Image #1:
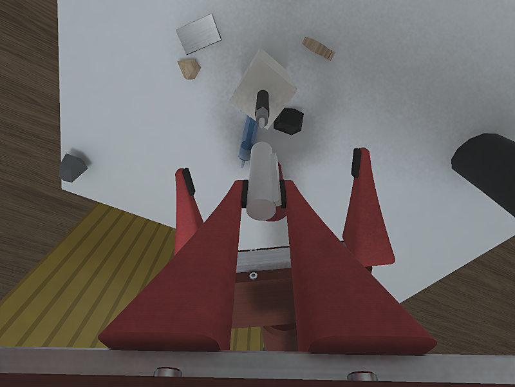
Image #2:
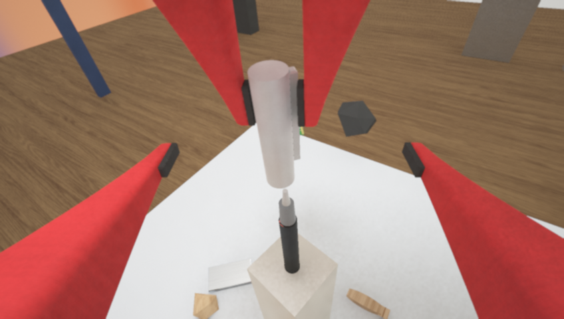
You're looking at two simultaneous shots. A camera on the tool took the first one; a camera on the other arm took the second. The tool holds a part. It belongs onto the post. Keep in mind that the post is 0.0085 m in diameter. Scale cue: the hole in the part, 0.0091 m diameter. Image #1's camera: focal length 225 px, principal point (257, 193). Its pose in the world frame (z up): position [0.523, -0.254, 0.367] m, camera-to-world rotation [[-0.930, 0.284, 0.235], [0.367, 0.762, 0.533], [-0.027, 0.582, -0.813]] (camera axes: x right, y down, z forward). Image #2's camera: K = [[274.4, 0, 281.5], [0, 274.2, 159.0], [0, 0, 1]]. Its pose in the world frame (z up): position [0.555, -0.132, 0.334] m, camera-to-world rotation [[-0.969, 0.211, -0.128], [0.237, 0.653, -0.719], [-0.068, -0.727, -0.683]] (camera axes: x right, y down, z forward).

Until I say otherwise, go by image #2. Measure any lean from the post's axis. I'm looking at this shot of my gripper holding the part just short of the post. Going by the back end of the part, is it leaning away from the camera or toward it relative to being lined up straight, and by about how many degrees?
Toward the camera, 3.6°
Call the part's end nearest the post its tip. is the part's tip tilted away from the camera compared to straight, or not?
yes
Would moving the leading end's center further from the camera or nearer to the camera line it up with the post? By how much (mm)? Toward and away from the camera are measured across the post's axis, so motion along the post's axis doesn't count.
Further, 8 mm
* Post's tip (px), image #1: (261, 126)
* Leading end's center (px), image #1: (261, 151)
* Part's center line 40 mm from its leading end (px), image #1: (261, 199)
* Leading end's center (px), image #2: (280, 177)
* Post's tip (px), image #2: (285, 190)
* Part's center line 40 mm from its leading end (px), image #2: (270, 90)
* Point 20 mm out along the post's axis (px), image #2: (282, 159)
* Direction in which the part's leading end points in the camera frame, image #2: [0.07, 0.68, 0.73]
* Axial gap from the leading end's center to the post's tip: 17 mm
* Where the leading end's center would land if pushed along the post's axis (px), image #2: (283, 204)
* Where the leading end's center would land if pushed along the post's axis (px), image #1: (262, 138)
